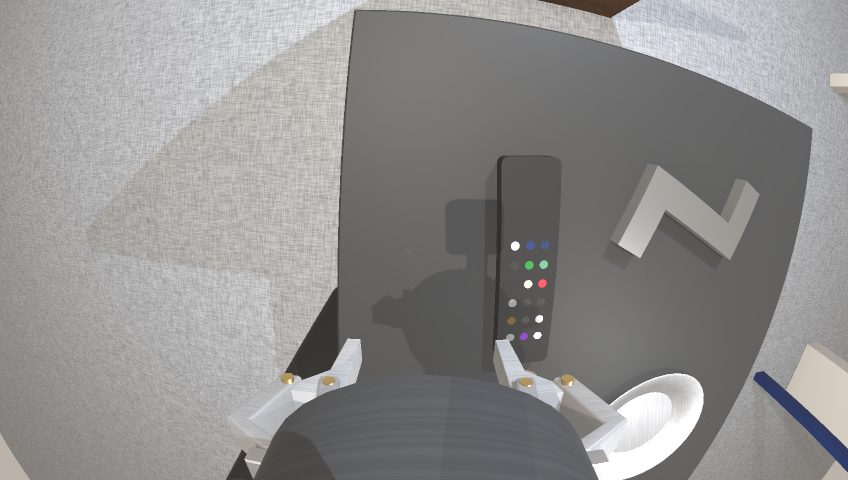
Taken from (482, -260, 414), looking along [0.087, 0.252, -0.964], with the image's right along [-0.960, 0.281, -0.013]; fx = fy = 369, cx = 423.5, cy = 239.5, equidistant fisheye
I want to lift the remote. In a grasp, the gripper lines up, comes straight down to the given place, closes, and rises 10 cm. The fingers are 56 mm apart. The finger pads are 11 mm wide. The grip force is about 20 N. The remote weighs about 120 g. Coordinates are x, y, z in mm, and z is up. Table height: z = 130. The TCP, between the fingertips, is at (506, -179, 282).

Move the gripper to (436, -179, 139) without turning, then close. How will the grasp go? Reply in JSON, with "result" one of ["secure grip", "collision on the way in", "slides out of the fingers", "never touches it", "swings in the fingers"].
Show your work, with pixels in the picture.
Open fingertips: (479, 226) and (548, 227)
Their height above the table: 9 mm
Way in: a finger hits the remote at (559, 223).
Answer: {"result": "collision on the way in"}
